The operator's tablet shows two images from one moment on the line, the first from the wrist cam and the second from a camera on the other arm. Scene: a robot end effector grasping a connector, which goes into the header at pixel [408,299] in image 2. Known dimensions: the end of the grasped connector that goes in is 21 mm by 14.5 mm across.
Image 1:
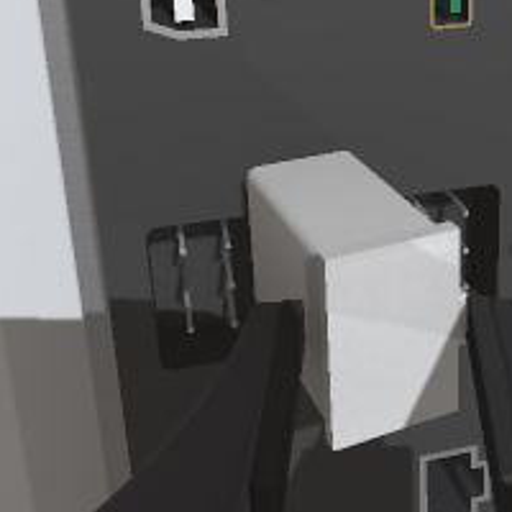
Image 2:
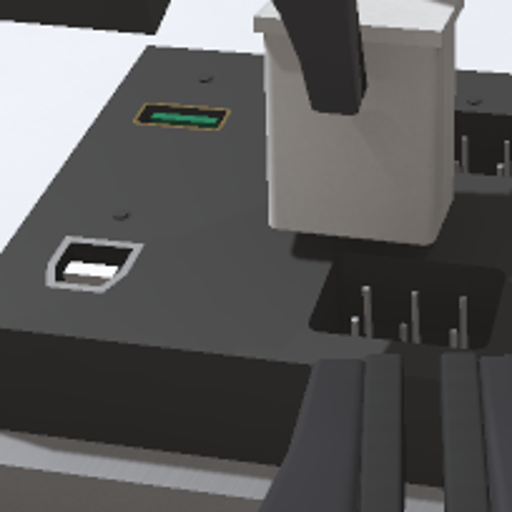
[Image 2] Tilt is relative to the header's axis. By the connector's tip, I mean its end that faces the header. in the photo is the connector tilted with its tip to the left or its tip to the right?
left

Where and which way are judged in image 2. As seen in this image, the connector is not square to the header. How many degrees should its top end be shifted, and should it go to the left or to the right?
3 degrees, to the left

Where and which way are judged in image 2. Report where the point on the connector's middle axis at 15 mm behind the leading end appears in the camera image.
(362, 102)

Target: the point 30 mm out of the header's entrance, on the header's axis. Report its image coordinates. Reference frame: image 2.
(398, 84)

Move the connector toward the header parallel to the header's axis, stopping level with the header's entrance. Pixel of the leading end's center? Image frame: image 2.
(364, 227)

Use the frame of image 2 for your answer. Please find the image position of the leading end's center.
(363, 212)

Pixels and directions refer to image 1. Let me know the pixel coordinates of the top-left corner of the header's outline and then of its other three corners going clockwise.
(144, 229), (260, 214), (270, 353), (160, 372)

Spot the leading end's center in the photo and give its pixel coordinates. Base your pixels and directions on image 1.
(303, 231)

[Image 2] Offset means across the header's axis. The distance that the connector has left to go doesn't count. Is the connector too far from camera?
Yes

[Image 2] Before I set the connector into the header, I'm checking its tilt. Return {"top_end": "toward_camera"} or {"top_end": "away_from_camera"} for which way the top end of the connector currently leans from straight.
{"top_end": "away_from_camera"}

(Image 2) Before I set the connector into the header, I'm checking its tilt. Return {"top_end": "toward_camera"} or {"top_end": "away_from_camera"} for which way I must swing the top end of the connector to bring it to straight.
{"top_end": "toward_camera"}

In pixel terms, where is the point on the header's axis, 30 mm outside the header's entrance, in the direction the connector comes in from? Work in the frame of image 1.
(232, 439)

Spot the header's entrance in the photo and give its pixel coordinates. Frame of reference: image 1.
(210, 294)

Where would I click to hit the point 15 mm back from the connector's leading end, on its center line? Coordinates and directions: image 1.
(347, 283)

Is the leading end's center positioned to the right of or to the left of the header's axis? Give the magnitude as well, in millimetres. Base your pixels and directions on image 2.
5 mm left

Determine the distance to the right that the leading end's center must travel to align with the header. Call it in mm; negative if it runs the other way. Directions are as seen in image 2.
+5

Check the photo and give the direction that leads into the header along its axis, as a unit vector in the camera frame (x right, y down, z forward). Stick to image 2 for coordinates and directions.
[0.04, 0.87, 0.48]

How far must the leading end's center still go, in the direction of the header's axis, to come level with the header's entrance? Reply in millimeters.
2 mm

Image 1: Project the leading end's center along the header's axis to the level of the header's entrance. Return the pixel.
(300, 223)

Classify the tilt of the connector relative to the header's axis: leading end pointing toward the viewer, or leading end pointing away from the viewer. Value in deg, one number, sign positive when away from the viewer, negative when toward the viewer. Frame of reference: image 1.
-2
